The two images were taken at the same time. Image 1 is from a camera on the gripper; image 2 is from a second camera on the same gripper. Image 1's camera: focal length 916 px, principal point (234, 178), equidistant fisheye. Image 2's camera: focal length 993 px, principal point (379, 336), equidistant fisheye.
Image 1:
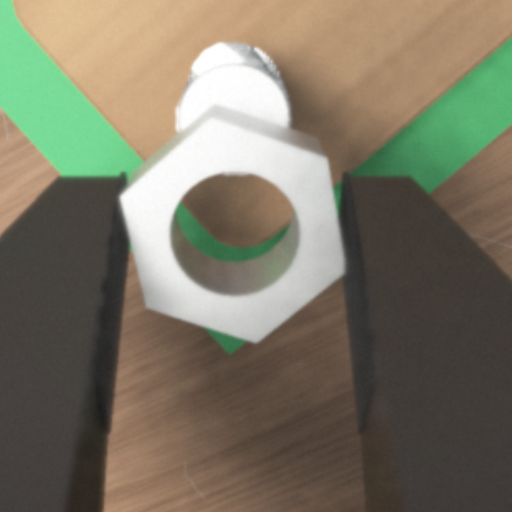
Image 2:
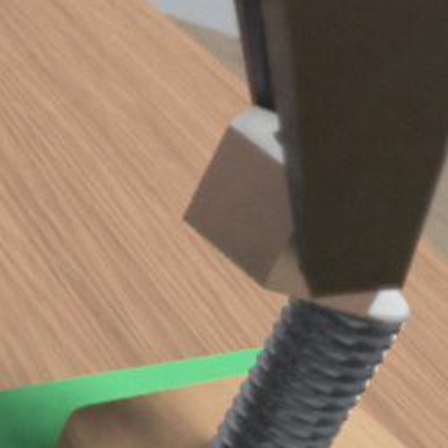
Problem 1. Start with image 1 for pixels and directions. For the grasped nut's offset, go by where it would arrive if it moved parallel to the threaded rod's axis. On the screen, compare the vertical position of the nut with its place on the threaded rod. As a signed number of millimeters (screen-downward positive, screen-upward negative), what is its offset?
+12.1 mm
